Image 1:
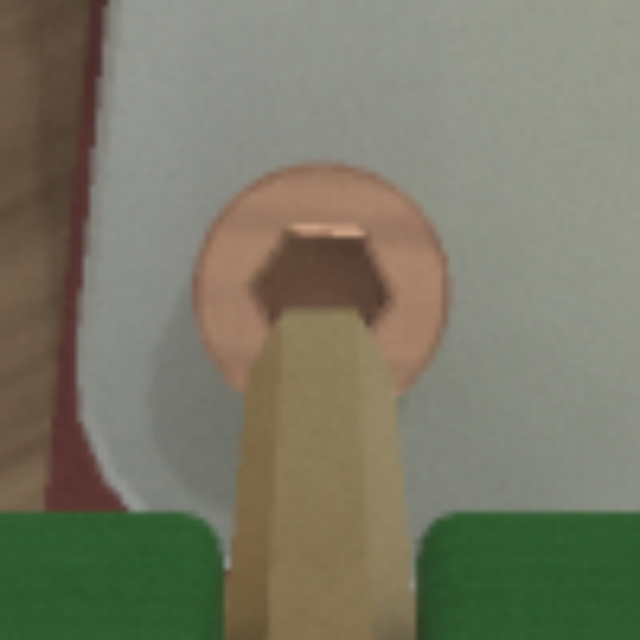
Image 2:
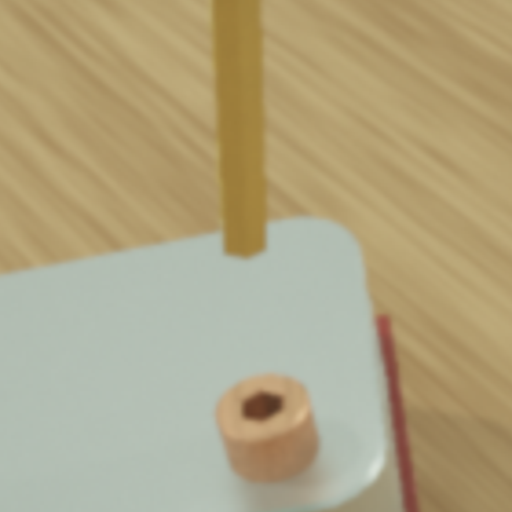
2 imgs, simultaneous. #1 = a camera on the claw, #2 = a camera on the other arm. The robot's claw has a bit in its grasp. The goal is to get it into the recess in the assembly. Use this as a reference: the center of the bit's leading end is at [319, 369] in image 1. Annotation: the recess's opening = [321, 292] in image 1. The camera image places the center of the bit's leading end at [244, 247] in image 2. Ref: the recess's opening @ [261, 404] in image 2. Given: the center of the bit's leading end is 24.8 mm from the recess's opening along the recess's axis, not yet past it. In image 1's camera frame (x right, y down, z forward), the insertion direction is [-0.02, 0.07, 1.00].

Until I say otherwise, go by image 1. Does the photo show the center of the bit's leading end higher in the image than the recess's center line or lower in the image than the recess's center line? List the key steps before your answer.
Tip at [319, 369], recess at [321, 292]
Gap along the axis ≈ 24.8 mm
Pushed straight in, it lands at [312, 354]
Its miss has a component of 62.8 px toward the bottom of the picture
Scale that way ≈ 21.33 px/mm
Offset = 62.8 / 21.33 = 2.9 mm
Final answer: lower

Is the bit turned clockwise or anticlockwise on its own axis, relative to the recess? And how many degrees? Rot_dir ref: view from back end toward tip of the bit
anticlockwise, 5°

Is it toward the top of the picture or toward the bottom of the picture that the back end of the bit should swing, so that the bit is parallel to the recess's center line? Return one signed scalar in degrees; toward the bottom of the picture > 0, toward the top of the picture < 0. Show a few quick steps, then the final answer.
Tip at [319, 369]
30 mm back along its center line: [319, 553]
If it were straight, that would be at [333, 395]
The difference has a component of 159.4 px toward the bottom of the picture
At about 30.46 px/mm, that's 159.4 / 30.46 = 5.2 mm
Its back end leans asin(5.2 / 30) = 10° that way, so its tip points toward the top of the picture
Final answer: -10
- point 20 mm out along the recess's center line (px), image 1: [329, 296]
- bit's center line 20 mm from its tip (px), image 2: [239, 99]
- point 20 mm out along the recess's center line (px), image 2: [228, 282]
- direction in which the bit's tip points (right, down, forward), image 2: [0.09, 0.74, 0.66]
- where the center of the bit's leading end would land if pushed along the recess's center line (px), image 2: [284, 401]

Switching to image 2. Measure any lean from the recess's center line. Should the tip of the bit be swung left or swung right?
It should be swung right.

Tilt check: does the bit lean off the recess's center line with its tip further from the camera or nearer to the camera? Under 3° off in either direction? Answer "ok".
ok
